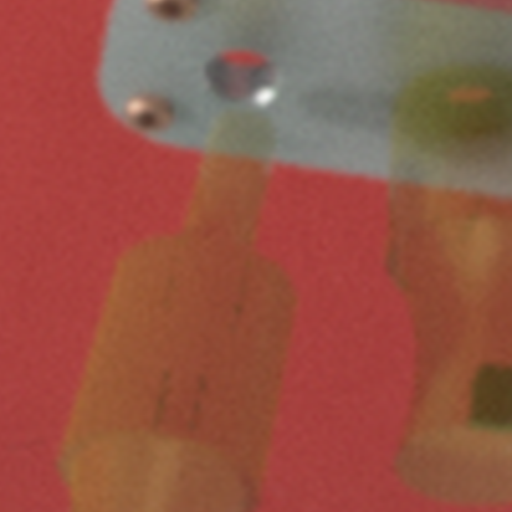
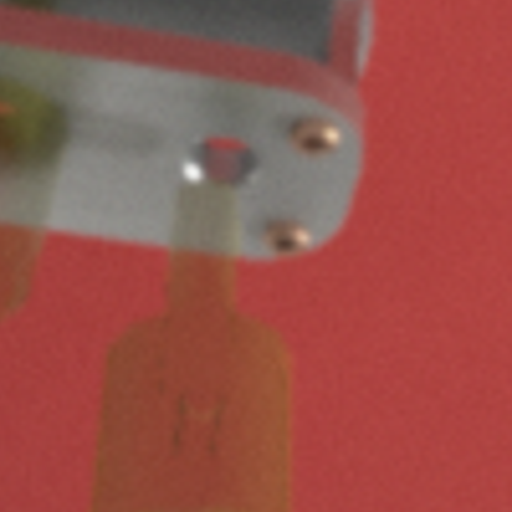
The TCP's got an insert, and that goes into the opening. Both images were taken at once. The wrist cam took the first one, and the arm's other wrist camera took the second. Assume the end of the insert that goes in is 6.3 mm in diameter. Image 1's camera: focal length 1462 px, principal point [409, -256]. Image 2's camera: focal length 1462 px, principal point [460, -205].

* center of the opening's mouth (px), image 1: [241, 77]
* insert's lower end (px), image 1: [245, 129]
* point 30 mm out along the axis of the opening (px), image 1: [205, 368]
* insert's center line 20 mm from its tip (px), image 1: [198, 320]
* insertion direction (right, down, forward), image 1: [0.01, -0.62, 0.79]
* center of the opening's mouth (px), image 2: [223, 162]
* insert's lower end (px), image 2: [205, 198]
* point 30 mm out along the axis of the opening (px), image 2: [174, 452]
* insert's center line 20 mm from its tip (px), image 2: [196, 391]
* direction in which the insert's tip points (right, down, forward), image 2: [-0.10, -0.62, 0.78]
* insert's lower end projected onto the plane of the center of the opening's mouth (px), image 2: [213, 154]
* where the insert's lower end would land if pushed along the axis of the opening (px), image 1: [251, 85]

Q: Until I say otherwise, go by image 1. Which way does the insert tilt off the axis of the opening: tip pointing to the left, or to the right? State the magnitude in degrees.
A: 6.0 degrees right

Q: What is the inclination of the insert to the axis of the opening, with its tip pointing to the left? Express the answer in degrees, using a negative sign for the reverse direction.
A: -6.0

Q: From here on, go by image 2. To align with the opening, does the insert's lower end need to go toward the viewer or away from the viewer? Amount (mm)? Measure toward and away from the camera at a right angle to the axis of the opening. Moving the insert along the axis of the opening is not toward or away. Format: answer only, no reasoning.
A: 1.0 mm away
